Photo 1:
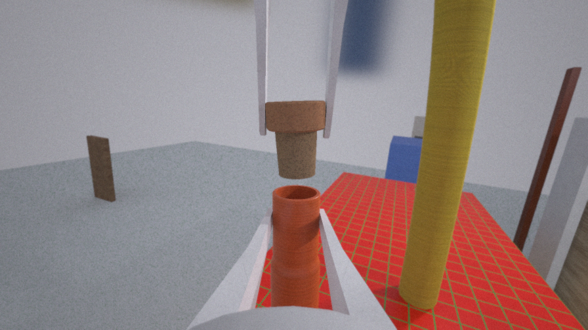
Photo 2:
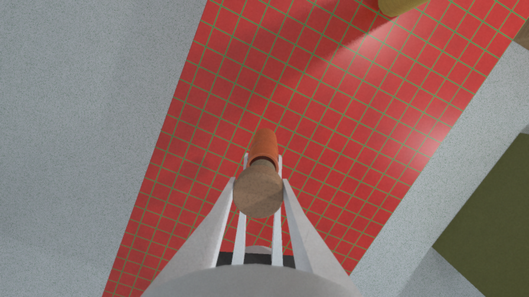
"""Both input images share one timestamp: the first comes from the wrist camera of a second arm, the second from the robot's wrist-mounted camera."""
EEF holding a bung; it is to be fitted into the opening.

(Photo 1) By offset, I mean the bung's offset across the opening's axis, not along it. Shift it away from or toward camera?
Toward
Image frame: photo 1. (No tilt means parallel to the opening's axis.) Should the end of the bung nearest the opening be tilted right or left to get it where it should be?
left
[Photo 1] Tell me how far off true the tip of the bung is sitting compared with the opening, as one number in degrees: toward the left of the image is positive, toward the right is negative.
-2°
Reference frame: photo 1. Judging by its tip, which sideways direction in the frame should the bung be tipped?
Left
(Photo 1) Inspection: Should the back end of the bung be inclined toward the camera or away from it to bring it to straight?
The back end should be inclined 2° away from the camera.
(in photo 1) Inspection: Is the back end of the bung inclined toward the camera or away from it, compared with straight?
The back end is inclined 2° toward the camera.
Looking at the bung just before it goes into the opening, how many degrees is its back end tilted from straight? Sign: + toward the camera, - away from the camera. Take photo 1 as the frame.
+2°
